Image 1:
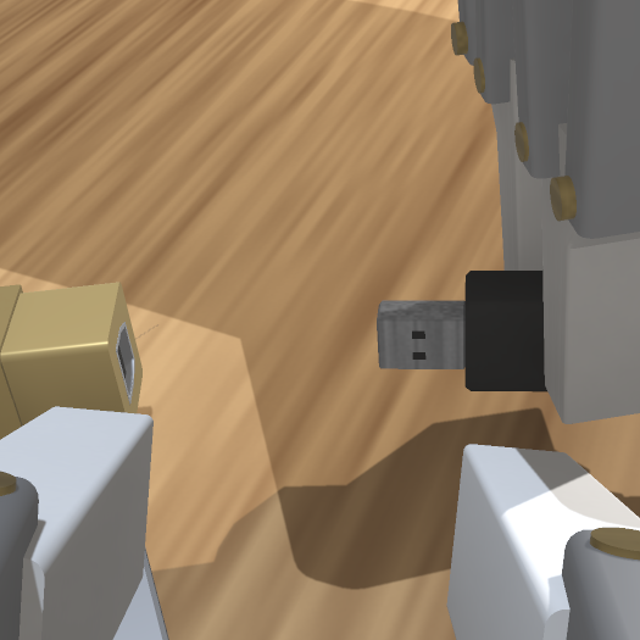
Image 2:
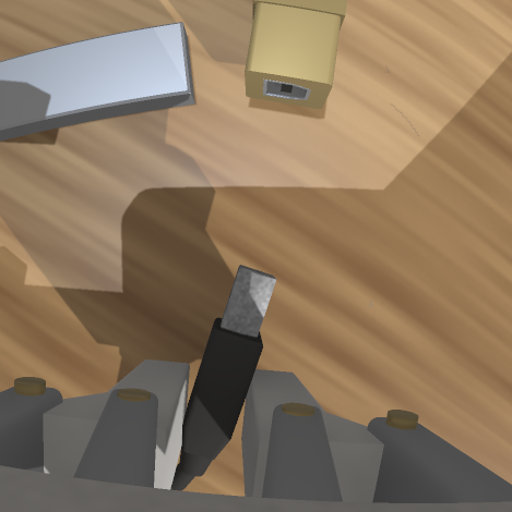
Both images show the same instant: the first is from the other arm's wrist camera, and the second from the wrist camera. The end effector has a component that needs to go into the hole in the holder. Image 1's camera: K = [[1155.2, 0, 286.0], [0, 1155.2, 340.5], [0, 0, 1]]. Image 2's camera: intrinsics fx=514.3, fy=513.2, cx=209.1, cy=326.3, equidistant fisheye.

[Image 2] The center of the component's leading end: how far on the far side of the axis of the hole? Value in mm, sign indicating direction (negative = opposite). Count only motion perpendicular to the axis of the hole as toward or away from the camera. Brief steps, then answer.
Image 2: leading end at (257, 271), hole at (286, 90)
Image 1: leading end at (379, 330), hole at (126, 358)
Let g be the gap along the axis, d the offset away from image 2's camera, and s the offset to the right in image 2
s ≈ 0.1 mm
In image 2 it looks 34.5 mm out along the axis: 0.95 g + 0.32 d = 34.5
In image 1 it looks -0.1 mm across the axis (down is positive): 0.81 d - 0.59 s = -0.1
Solving: g = 36.3 mm, d = -0.1 mm
Answer: -0.1
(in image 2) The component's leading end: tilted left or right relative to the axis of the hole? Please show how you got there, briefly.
Leading end at (257, 271)
30 mm back along its center line: (211, 412)
If it were straight, that would be at (231, 418)
The difference has a component of 21.4 px left
At about 4.93 px/mm, that's 21.4 / 4.93 = 4.3 mm
Its back end leans asin(4.3 / 30) = 8° that way, so its leading end points right
Answer: Right
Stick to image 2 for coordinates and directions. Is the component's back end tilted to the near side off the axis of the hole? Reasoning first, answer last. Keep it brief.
Leading end at (257, 271)
30 mm back along its center line: (211, 412)
If it were straight, that would be at (231, 418)
The difference has a component of 1.3 px to the far side
At about 1.54 px/mm, that's 1.3 / 1.54 = 0.8 mm
Its back end leans asin(0.8 / 30) = 2° that way, so its leading end points to the near side
Answer: No
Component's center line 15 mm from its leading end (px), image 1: (487, 331)
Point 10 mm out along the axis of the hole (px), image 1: (195, 351)
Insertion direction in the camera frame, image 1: [-0.99, 0.11, 0.07]
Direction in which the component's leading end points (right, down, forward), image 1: [-0.99, 0.00, 0.17]
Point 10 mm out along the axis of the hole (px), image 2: (279, 138)
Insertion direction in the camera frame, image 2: [0.16, -0.98, -0.15]
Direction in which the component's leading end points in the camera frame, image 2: [0.30, -0.94, -0.19]
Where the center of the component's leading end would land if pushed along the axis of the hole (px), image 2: (286, 90)
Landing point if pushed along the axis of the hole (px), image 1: (126, 358)
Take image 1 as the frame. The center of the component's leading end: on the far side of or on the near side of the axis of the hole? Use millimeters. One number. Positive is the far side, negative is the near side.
0.0
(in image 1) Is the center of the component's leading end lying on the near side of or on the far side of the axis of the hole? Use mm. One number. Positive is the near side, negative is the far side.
0.0
